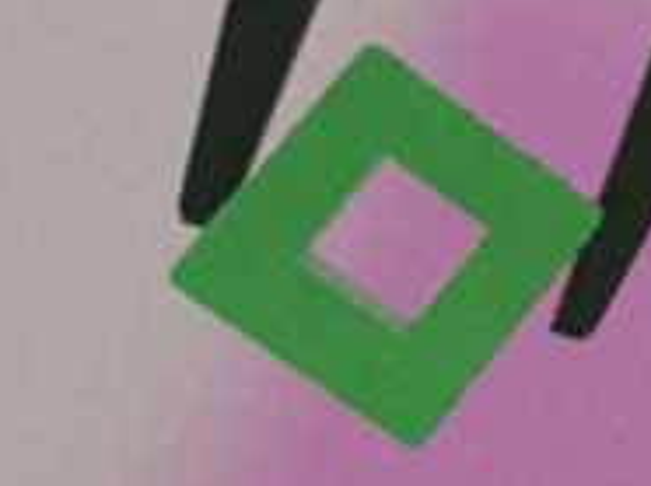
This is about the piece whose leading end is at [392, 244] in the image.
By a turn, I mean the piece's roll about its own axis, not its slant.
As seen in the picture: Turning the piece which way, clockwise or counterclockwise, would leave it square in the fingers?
Counterclockwise

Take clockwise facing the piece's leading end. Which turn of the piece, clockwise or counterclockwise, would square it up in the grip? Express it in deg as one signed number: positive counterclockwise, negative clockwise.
18

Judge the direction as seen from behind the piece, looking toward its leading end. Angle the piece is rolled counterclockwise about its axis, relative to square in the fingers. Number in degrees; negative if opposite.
18

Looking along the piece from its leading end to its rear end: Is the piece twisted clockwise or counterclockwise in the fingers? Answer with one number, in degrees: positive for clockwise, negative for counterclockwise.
18
